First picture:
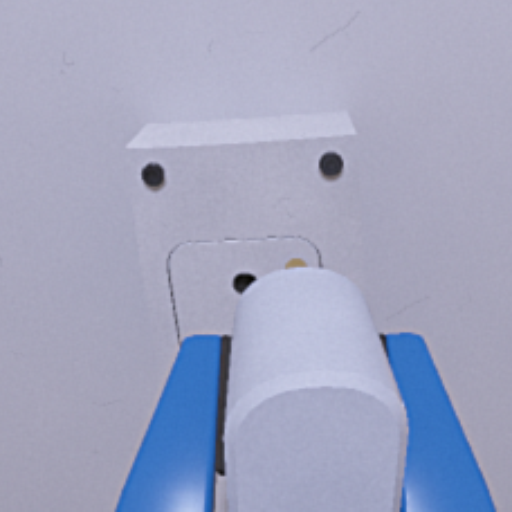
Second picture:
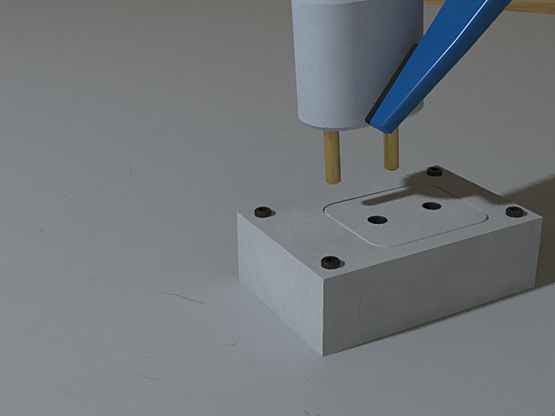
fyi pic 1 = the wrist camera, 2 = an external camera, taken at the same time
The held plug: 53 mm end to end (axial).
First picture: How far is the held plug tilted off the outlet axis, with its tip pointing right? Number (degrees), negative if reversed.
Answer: -2
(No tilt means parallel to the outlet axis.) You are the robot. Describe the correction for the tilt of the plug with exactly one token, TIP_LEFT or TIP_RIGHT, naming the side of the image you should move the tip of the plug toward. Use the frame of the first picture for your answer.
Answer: TIP_RIGHT
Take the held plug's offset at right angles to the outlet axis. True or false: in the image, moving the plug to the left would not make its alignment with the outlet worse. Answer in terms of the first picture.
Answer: True
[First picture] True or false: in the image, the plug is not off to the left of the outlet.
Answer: True
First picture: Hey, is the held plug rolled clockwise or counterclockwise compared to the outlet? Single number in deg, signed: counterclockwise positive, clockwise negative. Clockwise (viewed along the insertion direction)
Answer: -4
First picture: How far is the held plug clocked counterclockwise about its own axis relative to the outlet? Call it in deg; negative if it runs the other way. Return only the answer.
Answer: -4
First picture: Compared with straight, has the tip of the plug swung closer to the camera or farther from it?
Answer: farther
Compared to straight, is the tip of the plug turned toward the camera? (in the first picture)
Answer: No
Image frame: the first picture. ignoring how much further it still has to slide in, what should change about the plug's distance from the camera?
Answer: make it farther
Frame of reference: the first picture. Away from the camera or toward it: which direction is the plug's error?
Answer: Toward the camera.
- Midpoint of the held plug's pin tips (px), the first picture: (296, 309)
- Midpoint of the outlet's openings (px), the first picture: (249, 321)
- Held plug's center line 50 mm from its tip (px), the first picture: (315, 472)
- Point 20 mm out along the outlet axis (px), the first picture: (244, 373)
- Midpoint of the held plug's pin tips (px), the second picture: (362, 175)
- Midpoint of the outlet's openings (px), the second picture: (405, 212)
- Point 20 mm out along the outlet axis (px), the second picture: (408, 146)
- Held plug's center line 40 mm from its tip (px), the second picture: (358, 35)
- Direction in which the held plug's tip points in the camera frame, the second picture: [0.07, 0.92, 0.39]
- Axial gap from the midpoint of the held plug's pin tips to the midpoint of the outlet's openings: 9.5 mm
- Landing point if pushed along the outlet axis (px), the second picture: (361, 205)
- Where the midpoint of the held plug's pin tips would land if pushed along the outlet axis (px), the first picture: (295, 288)
